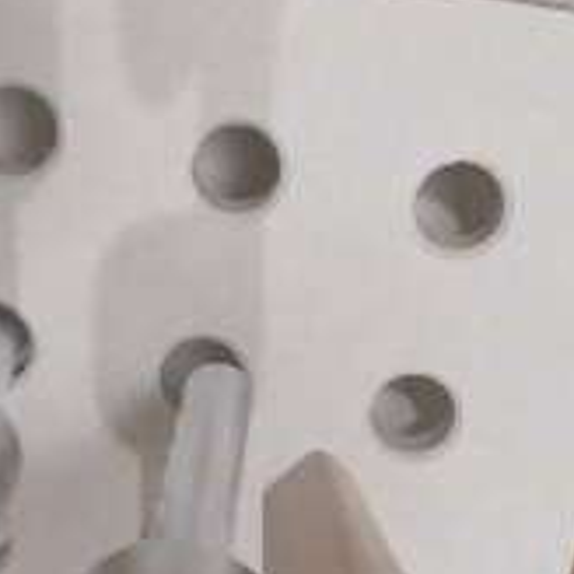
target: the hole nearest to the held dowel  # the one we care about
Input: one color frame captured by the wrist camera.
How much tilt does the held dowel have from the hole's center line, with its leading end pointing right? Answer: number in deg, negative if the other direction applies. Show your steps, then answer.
Leading end at [217, 395]
30 mm back along its center line: [195, 521]
If it were straight, that would be at [197, 529]
The difference has a component of 3.8 px left
At about 12.68 px/mm, that's 3.8 / 12.68 = 0.3 mm
Its rear end leans asin(0.3 / 30) = 1° that way, so its leading end points right
Final answer: 1
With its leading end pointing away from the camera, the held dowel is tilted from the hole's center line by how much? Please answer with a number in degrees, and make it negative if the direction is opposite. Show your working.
Leading end at [217, 395]
30 mm back along its center line: [195, 521]
If it were straight, that would be at [197, 529]
The difference has a component of 7.5 px toward the camera
At about 11.47 px/mm, that's 7.5 / 11.47 = 0.7 mm
Its rear end leans asin(0.7 / 30) = 1° that way, so its leading end points away from the camera
Final answer: 1
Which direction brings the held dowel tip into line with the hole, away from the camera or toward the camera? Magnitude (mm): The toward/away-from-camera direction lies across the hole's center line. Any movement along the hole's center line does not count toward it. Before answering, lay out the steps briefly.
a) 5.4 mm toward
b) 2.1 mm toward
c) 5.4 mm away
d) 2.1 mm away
Leading end at [217, 395], hole at [200, 381]
Gap along the axis ≈ 8.3 mm
Pushed straight in, it lands at [222, 365]
Its miss has a component of 19.7 px toward the camera
Scale that way ≈ 9.5 px/mm
Offset = 19.7 / 9.5 = 2.1 mm
Final answer: d
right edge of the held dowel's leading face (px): [251, 400]
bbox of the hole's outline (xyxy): [158, 340, 243, 421]
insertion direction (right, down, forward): [0.07, -0.43, 0.90]
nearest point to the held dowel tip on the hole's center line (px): [195, 412]
